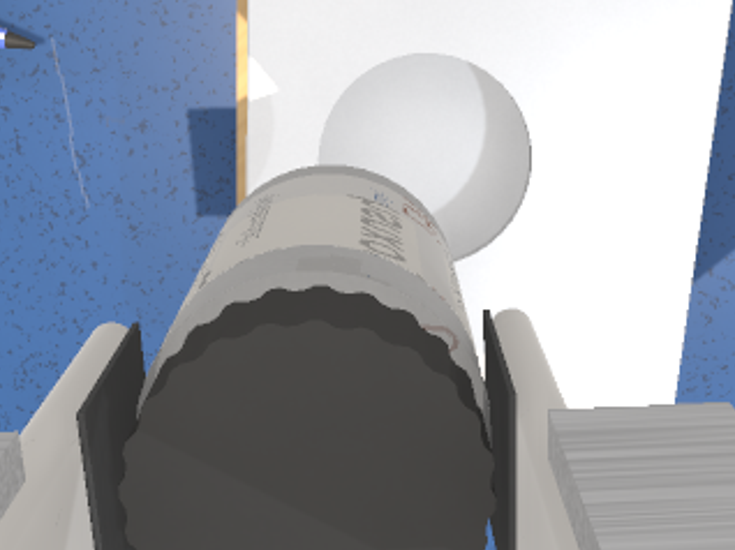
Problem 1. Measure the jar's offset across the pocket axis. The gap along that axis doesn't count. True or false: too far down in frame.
True
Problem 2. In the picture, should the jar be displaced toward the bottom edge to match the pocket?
No
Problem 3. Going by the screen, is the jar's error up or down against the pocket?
The error is down on the screen.
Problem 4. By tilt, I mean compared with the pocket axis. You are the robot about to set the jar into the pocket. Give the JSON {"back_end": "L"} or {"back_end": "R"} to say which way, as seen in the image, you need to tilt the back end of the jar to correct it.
{"back_end": "R"}
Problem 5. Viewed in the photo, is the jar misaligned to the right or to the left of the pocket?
Left
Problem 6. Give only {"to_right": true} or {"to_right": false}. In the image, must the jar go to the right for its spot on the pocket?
{"to_right": true}
